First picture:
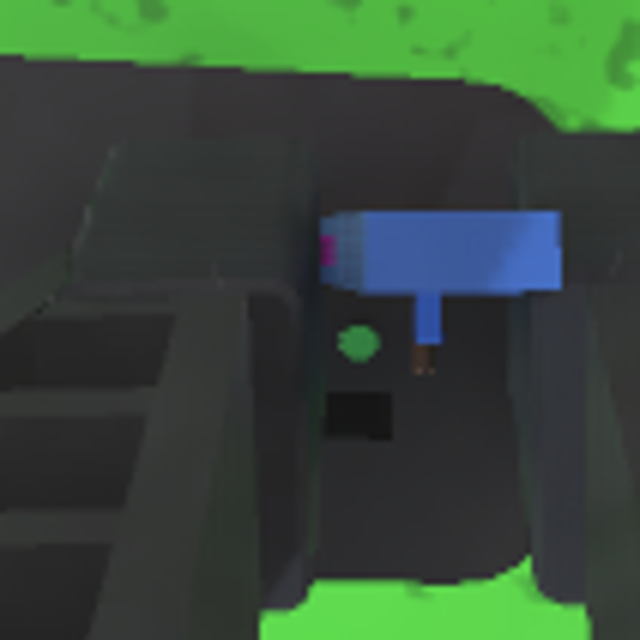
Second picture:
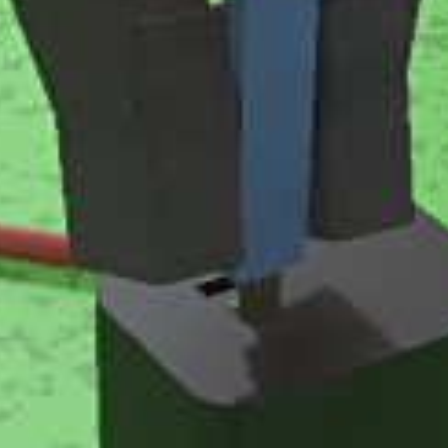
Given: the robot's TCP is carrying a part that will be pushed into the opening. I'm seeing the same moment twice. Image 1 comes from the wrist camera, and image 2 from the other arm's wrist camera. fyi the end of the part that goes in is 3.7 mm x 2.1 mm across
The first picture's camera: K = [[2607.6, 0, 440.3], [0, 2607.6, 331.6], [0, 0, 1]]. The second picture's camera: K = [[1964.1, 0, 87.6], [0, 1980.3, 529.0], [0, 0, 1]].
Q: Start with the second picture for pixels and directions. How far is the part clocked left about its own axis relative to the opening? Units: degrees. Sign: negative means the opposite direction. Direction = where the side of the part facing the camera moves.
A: -3

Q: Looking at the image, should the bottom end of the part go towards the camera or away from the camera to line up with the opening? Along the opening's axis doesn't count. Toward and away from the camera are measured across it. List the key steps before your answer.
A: Leading end at [259, 318], opening at [217, 286]
Gap along the axis ≈ 1.8 mm
Pushed straight in, it lands at [258, 333]
Its miss has a component of 46.2 px towards the camera
Scale that way ≈ 5.5 px/mm
Offset = 46.2 / 5.5 = 8.4 mm
Answer: away

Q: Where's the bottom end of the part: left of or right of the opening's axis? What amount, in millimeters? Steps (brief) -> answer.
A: Leading end at [259, 318], opening at [217, 286]
Gap along the axis ≈ 1.8 mm
Pushed straight in, it lands at [258, 333]
Its miss has a component of 42.5 px right
Scale that way ≈ 9.7 px/mm
Offset = 42.5 / 9.7 = 4.4 mm
Answer: 4.4 mm right

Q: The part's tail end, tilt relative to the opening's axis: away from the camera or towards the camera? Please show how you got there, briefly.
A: Leading end at [259, 318]
30 mm back along its center line: [269, 35]
If it were straight, that would be at [269, 43]
The difference has a component of 7.9 px away from the camera
At about 5.07 px/mm, that's 7.9 / 5.07 = 1.6 mm
Its tail end leans asin(1.6 / 30) = 3° that way, so its leading end points towards the camera
Answer: away

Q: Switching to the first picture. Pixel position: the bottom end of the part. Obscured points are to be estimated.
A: [383, 248]

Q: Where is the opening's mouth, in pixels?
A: [356, 415]

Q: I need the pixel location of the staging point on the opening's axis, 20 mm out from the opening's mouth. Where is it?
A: [401, 424]

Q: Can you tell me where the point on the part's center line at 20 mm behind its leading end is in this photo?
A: [421, 250]

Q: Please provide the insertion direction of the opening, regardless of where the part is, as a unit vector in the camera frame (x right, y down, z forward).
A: [-0.14, 0.01, 0.99]

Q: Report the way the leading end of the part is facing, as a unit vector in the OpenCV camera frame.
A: [-0.11, -0.03, 0.99]

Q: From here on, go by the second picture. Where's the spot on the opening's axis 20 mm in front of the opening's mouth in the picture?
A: [221, 114]

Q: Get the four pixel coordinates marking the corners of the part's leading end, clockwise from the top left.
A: [238, 319], [267, 308], [280, 318], [250, 328]

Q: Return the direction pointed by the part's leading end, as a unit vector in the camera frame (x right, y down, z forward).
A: [0.02, 0.79, 0.61]

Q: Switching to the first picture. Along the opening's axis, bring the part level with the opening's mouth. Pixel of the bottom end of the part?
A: [379, 250]

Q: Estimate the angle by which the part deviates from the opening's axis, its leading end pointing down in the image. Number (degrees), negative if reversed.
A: -2
